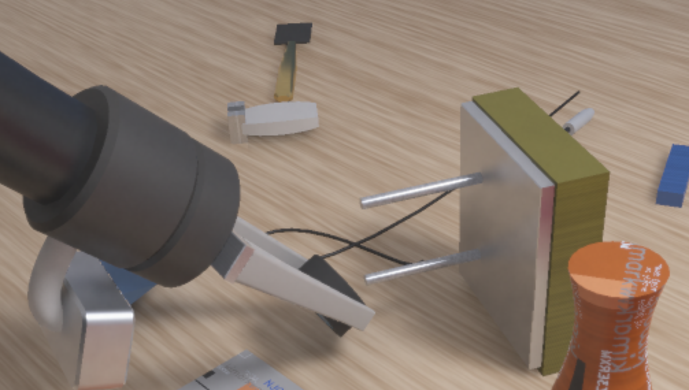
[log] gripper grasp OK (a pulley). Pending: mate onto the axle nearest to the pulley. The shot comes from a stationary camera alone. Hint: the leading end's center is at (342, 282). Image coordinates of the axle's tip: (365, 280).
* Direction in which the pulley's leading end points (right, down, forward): [0.73, -0.68, 0.05]
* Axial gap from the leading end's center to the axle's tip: 12 mm
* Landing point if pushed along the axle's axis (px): (364, 277)
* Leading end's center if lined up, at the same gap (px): (343, 285)
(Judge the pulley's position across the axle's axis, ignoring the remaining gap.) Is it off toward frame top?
Yes
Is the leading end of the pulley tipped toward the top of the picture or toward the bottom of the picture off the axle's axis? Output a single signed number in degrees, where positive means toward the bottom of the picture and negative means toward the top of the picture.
-29.7
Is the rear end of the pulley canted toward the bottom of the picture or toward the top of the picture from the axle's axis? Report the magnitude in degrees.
29.7° down
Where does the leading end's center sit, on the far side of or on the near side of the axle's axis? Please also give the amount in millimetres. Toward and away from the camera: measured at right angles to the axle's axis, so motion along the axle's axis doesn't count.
Hard to tell from this view: somewhere between 1 mm to the near side and 12 mm to the far side. I'd look again from closer, or from another side.
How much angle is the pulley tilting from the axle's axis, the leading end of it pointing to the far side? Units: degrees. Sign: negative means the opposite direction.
-6.3
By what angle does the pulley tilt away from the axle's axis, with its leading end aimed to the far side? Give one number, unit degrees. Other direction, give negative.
-6.3
